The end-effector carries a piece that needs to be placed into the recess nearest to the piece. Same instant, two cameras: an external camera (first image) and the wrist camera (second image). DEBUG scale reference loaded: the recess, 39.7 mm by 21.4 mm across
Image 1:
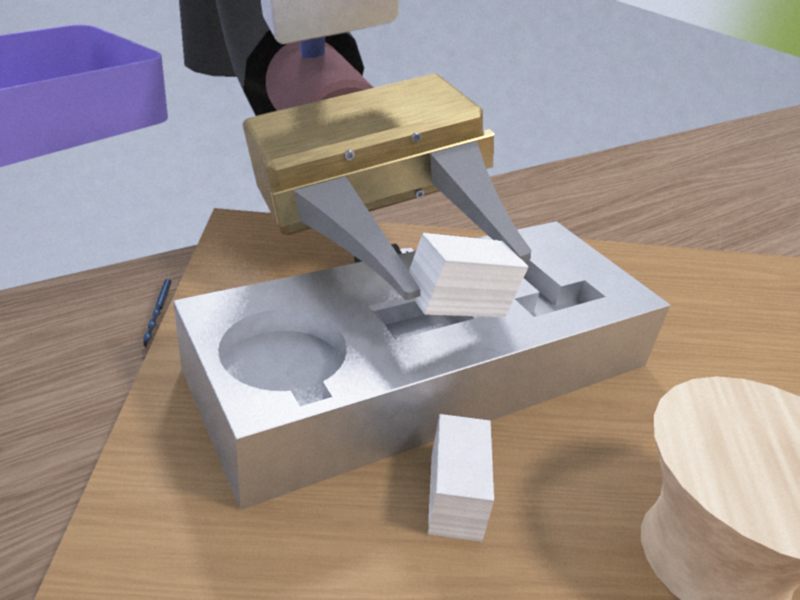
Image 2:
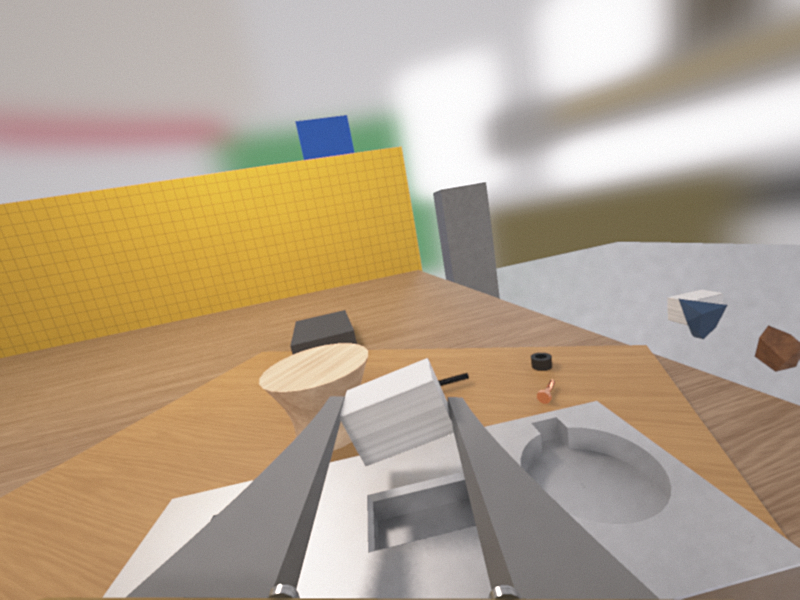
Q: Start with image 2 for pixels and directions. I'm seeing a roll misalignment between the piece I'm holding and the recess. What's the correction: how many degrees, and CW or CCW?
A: 6° CCW
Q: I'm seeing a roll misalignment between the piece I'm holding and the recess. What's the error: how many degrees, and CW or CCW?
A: 6° CW
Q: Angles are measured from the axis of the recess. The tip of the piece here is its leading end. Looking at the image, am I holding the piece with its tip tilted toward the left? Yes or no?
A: No
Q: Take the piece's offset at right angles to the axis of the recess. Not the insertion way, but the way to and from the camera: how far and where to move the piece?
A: 19.5 mm closer to the camera
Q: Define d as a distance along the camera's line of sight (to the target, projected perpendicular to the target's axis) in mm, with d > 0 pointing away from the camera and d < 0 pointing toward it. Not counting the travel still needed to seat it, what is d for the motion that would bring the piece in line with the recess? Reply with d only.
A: -19.5
